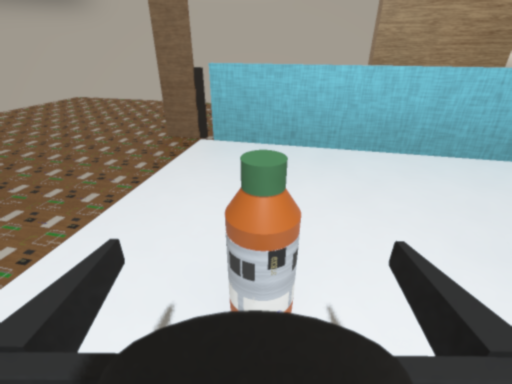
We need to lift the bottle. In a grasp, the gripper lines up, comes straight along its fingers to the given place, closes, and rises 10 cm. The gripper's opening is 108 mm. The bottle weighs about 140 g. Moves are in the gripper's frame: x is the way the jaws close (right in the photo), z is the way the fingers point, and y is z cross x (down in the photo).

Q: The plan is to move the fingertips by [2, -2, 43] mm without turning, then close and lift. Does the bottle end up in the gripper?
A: No

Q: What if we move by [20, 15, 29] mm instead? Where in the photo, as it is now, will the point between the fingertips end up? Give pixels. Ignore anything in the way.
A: [294, 236]
